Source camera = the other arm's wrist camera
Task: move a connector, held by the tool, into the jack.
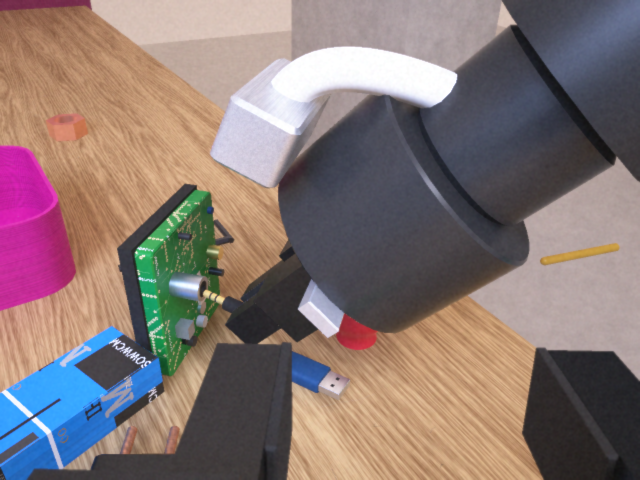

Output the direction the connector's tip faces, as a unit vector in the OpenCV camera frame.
[-0.84, -0.30, 0.46]

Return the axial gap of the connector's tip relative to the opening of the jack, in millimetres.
2

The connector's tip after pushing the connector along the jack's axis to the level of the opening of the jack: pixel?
[201, 292]

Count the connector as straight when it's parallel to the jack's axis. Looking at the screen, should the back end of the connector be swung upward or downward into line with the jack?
upward

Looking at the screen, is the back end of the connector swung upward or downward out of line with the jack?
downward

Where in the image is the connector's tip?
[204, 292]

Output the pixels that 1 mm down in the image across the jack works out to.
2.1

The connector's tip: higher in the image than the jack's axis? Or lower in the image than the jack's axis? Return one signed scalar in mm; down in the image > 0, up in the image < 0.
+2

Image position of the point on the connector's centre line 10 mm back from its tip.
[220, 300]

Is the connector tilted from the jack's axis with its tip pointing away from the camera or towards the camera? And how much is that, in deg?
15° away

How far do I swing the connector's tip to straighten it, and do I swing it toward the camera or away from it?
15°, toward the camera

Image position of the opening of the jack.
[203, 288]
